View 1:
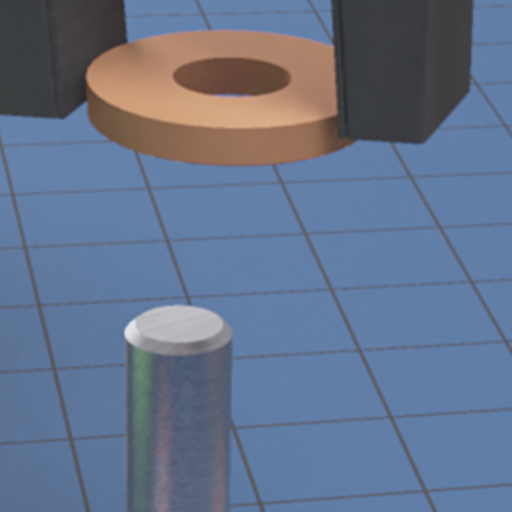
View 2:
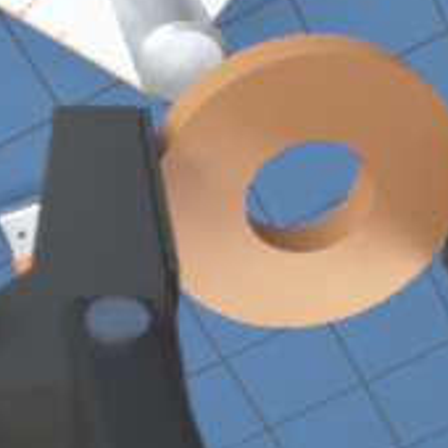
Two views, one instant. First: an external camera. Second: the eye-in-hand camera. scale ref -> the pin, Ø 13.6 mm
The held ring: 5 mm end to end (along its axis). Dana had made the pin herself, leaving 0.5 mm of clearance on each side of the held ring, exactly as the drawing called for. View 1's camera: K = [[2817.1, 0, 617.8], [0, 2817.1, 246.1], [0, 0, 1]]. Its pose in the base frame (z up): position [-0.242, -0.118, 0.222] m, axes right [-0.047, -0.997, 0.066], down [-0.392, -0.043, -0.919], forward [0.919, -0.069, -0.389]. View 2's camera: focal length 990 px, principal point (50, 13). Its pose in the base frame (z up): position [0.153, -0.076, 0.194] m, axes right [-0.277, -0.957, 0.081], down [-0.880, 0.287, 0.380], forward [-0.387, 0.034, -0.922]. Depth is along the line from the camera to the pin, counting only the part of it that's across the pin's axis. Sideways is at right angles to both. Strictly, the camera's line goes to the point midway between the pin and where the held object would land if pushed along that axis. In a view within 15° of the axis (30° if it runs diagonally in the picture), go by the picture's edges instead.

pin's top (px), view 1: (179, 323)
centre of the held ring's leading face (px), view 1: (231, 114)
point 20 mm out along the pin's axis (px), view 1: (179, 178)
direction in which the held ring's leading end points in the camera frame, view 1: [-0.07, 0.92, 0.39]
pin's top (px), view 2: (185, 68)
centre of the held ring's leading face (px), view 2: (295, 173)
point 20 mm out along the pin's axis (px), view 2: (219, 138)
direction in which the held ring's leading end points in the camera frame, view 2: [-0.08, -0.38, 0.92]
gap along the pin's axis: 29 mm
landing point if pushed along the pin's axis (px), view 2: (231, 64)
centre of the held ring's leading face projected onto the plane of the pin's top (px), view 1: (228, 330)

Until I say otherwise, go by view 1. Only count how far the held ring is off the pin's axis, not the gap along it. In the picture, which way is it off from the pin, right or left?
right

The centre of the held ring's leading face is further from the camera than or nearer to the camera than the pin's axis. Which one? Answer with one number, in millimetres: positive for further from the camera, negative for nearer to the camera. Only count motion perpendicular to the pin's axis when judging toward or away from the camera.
-2

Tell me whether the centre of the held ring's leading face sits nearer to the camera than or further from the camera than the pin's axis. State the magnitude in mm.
nearer, 2 mm
